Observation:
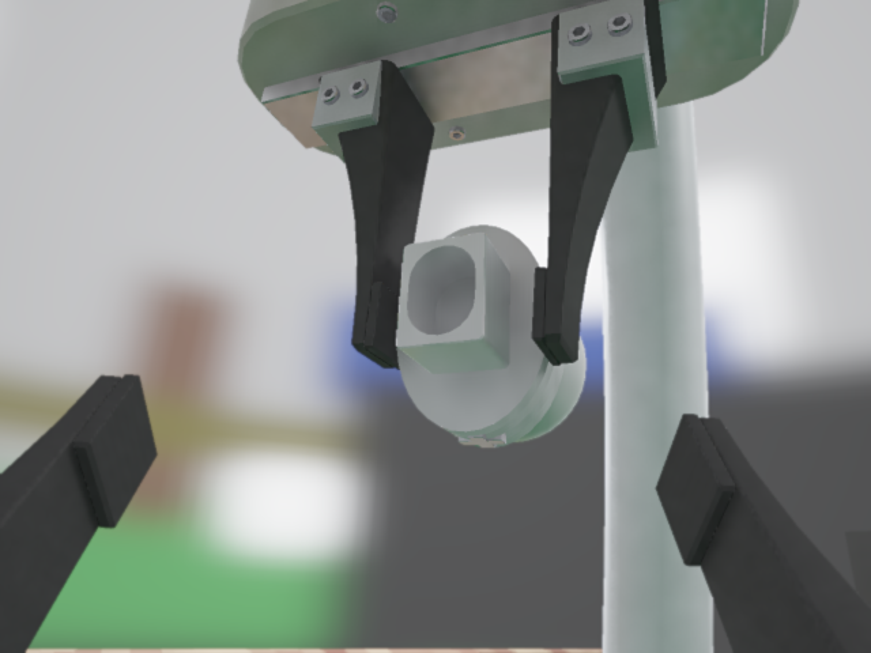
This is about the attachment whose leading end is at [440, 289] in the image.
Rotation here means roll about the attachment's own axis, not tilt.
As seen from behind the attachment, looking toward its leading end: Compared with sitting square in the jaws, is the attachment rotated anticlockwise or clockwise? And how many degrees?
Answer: clockwise, 3.2°
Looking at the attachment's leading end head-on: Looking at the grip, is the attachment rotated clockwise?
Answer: no
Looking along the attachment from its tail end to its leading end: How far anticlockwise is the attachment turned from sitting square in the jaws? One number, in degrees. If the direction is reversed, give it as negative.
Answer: -3.2
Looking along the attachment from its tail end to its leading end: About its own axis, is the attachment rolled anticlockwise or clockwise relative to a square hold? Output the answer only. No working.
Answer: clockwise
